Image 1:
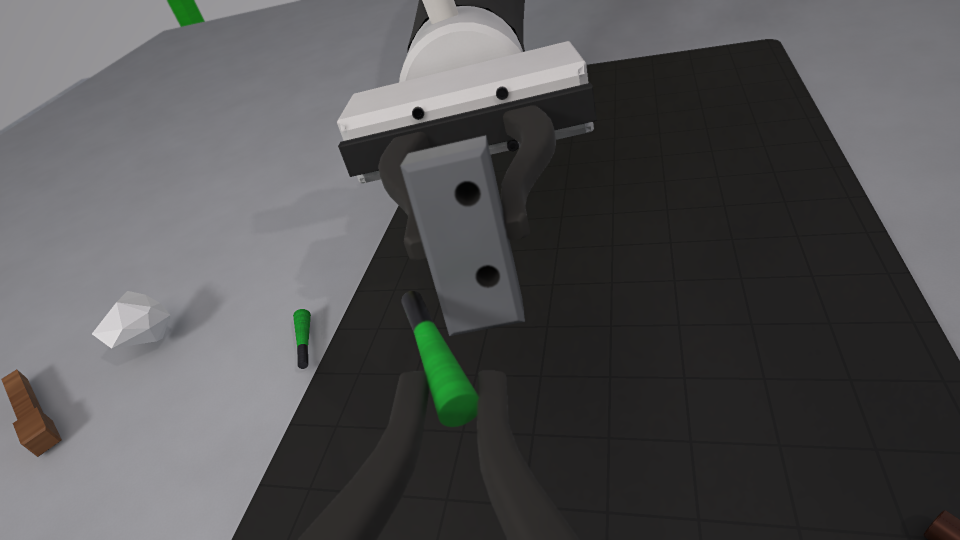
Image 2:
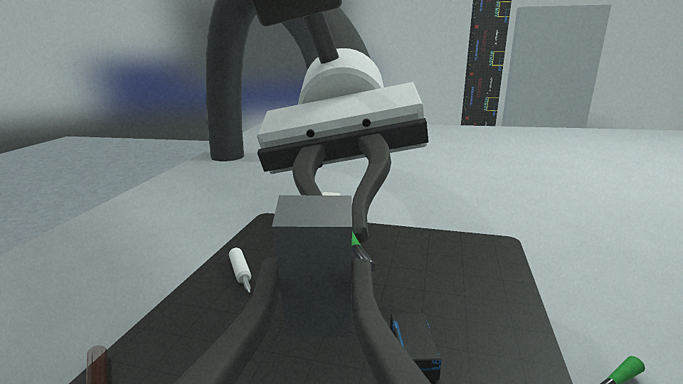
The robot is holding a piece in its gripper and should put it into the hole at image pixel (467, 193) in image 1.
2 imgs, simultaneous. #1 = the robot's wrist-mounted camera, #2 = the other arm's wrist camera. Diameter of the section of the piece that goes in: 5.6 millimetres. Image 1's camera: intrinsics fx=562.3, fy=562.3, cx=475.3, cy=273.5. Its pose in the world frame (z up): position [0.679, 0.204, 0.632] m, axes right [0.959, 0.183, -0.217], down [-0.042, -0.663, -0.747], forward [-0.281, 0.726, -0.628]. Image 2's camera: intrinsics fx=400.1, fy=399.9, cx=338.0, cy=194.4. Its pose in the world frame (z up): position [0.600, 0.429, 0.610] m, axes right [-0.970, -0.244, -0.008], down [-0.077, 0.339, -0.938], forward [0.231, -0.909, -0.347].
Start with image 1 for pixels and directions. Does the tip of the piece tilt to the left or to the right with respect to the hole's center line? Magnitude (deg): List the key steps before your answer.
Tip at (411, 298)
30 mm back along its center line: (445, 375)
If it were straight, that would be at (393, 359)
The difference has a component of 54.1 px to the right
At about 4.51 px/mm, that's 54.1 / 4.51 = 12.0 mm
Its back end leans asin(12.0 / 30) = 24° that way, so its tip points to the left
Answer: Left, 24 degrees
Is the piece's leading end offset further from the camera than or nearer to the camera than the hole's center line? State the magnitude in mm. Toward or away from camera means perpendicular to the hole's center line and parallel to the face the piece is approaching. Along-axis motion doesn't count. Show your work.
Image 1: tip at (411, 298), hole at (467, 193)
Image 2: tip at (368, 267), hole at (304, 217)
Let g be the gap along the axis, d the offset away from image 1's camera, and s the offset to the right in image 1
s ≈ -8.2 mm
In image 1 it looks 29.4 mm out along the axis: 0.28 g + 0.96 d + 0.1 s = 29.4
In image 2 it looks -14.8 mm out along the axis: 0.64 g - 0.62 d - 0.44 s = -14.8
Solving: g = 1.4 mm, d = 31.1 mm
Answer: Further, 31.1 mm
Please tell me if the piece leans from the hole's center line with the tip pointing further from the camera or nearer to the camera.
Nearer
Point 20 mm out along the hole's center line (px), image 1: (464, 219)
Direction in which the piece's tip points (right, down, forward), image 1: [-0.34, -0.55, 0.76]
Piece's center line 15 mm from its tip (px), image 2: (354, 249)
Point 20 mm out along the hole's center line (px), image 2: (309, 182)
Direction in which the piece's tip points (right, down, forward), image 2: [0.30, 0.32, -0.90]
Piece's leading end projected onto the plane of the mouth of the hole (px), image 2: (368, 271)
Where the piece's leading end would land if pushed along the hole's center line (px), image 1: (411, 295)
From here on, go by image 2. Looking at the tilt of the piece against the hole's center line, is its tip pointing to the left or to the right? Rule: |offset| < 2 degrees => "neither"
Right
